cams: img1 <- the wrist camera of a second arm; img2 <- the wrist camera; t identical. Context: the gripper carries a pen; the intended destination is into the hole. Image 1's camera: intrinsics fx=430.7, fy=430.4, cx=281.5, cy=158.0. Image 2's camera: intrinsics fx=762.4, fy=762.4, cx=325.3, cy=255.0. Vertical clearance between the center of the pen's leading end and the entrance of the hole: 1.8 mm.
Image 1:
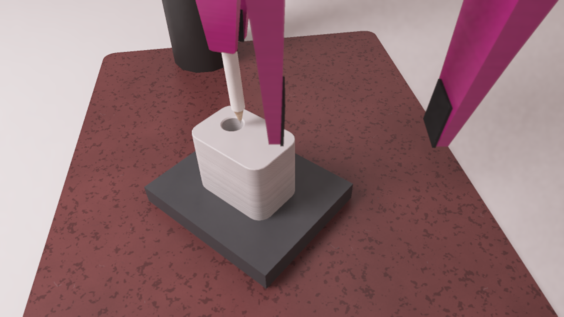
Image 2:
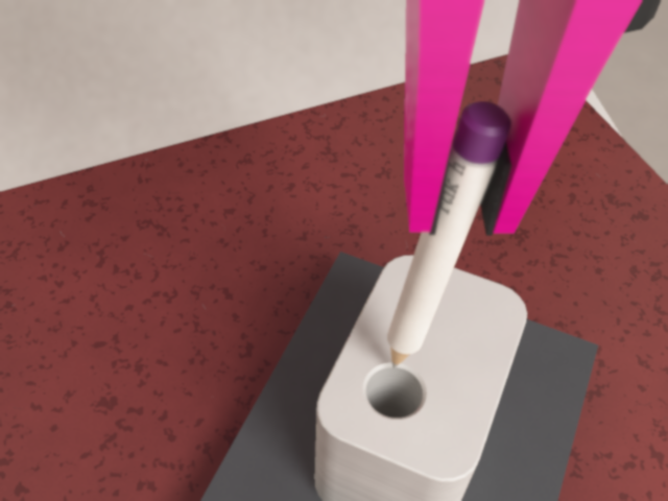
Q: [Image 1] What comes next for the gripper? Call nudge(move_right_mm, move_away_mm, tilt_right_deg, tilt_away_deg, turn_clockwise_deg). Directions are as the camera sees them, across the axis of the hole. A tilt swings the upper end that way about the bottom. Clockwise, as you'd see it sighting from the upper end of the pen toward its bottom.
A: nudge(-5.6, 2.5, 2, 5, 0)
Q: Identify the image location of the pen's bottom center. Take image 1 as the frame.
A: (240, 123)
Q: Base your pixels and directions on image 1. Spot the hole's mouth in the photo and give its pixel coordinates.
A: (232, 123)
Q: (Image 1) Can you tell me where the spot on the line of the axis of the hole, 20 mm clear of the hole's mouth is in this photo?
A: (229, 99)
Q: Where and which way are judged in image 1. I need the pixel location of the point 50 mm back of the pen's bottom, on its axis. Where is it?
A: (231, 62)
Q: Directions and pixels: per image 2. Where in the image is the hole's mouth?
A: (394, 390)
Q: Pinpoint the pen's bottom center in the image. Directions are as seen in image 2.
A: (394, 366)
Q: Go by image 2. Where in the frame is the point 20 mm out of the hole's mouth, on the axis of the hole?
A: (402, 351)
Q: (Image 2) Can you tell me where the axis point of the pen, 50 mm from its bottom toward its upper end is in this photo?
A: (437, 250)
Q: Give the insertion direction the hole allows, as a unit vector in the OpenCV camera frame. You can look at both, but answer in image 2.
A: [-0.02, 0.62, 0.79]
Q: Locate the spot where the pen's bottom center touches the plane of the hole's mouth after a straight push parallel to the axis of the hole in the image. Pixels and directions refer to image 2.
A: (393, 370)
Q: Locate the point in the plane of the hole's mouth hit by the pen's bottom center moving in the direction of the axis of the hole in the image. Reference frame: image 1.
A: (240, 125)
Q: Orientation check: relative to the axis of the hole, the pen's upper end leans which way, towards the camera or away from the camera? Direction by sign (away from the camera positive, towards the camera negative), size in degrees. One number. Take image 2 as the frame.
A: 1.3
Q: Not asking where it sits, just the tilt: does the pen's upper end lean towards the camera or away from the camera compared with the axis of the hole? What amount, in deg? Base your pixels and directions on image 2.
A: away, 1.3°
